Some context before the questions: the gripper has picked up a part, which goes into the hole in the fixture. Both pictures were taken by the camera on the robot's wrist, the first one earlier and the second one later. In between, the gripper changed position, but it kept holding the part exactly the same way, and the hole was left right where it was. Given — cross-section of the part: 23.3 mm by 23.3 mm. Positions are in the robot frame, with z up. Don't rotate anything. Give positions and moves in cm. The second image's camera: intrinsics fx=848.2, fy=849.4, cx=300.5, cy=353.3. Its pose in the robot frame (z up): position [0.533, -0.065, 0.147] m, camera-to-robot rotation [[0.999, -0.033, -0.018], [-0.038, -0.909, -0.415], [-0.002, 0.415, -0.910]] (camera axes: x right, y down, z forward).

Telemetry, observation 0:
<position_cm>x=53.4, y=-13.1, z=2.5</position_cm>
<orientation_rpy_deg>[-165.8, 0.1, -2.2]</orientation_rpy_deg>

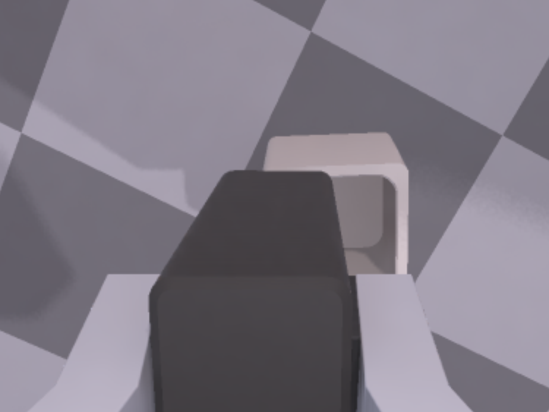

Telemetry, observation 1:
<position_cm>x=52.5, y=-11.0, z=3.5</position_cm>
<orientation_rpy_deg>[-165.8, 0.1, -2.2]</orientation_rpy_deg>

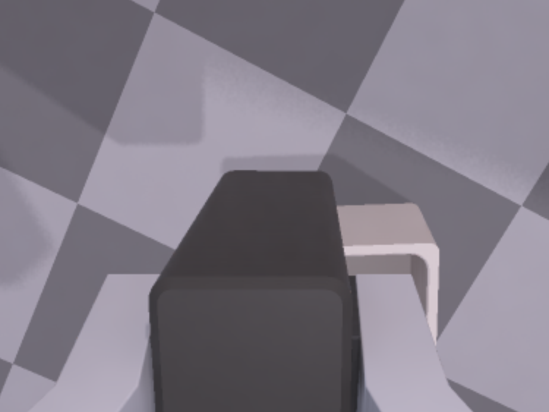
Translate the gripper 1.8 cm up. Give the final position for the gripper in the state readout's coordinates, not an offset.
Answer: x=52.5, y=-11.0, z=5.3
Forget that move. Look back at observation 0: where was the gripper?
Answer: x=53.4, y=-13.1, z=2.5
